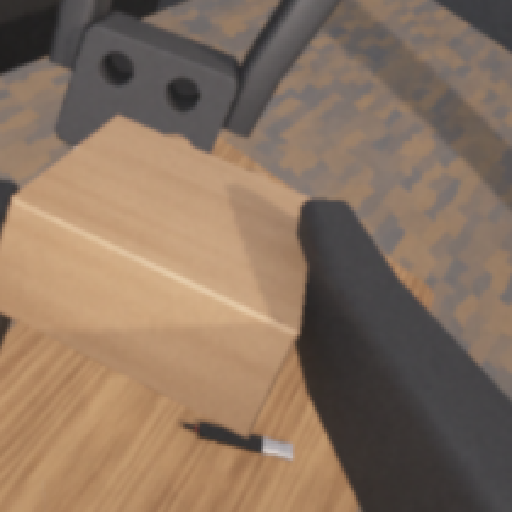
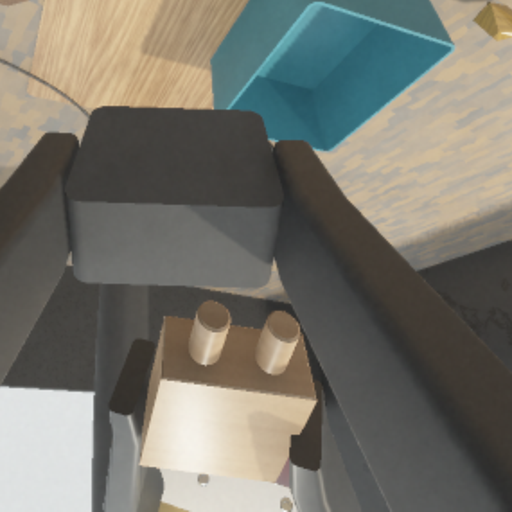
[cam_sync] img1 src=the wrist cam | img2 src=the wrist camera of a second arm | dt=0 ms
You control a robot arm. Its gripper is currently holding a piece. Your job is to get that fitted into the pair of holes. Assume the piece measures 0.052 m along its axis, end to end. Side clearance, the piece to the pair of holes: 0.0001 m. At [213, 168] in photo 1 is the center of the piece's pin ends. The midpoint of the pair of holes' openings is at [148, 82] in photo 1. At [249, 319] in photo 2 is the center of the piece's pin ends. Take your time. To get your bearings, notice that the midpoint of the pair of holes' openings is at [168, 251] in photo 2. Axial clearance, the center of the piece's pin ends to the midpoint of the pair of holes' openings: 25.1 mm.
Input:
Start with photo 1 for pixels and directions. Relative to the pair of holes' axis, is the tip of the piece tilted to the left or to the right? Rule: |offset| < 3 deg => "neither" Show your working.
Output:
Tip at [213, 168]
50 mm back along its center line: [133, 308]
If it were straight, that would be at [182, 336]
The difference has a component of 56.1 px to the left
At about 8.18 px/mm, that's 56.1 / 8.18 = 6.9 mm
Its back end leans asin(6.9 / 50) = 8° that way, so its tip points to the right
Answer: Right
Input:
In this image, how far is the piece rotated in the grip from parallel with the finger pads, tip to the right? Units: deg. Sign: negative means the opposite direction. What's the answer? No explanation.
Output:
+15
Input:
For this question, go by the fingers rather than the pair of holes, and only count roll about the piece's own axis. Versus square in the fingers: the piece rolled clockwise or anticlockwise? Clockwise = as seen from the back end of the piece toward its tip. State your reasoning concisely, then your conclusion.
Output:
Across its tip, its midline runs from [156, 144] to [271, 194]
Square in the fingers, that would run from [153, 159] to [275, 178]
So it's rolled about 16° clockwise
Answer: Clockwise
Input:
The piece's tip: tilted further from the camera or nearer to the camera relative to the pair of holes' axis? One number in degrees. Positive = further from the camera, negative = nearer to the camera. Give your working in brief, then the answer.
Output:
If it were straight, the piece would be seen about 25° from end-on
It's seen about 23° from end-on
Its back end leans 25 - 23 = 2° nearer to the camera, so its tip points further from the camera
Answer: +2
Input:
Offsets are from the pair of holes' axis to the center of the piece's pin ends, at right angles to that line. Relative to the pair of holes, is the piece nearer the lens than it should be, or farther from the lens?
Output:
Farther
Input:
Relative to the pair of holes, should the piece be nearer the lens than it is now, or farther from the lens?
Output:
Nearer
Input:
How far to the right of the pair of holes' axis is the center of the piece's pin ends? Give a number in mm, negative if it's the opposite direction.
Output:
+19.5
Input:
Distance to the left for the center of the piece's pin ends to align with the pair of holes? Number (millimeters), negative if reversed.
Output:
+19.5
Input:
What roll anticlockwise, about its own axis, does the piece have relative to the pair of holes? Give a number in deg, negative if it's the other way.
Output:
+1
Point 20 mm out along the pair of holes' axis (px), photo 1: [131, 110]
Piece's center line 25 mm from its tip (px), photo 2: [227, 383]
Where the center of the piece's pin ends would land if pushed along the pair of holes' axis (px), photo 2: [261, 242]
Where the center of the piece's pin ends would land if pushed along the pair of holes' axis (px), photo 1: [221, 125]
